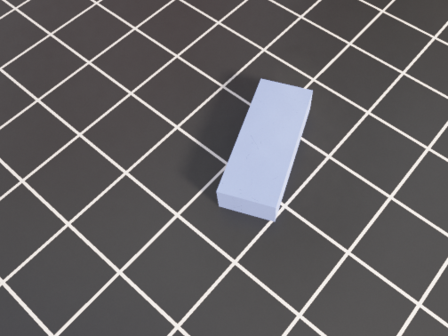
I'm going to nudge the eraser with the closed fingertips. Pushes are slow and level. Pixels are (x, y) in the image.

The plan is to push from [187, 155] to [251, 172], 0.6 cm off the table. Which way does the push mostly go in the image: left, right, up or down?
right

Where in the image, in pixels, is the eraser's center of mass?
[267, 146]

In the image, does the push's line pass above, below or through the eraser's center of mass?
Below it

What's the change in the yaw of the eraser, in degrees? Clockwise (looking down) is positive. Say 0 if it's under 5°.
-22
